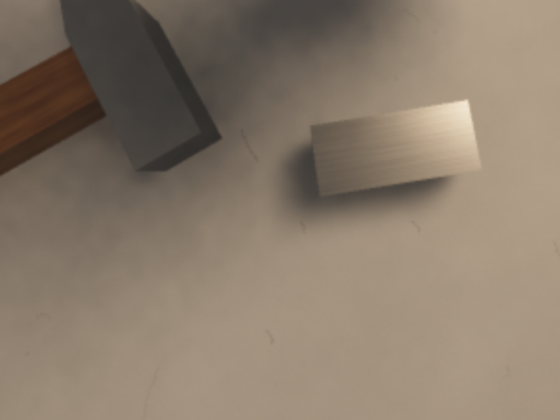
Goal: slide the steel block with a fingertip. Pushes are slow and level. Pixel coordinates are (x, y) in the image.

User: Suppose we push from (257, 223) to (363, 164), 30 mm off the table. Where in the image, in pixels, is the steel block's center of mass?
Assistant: (391, 150)

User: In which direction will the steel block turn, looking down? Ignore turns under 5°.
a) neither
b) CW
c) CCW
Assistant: a
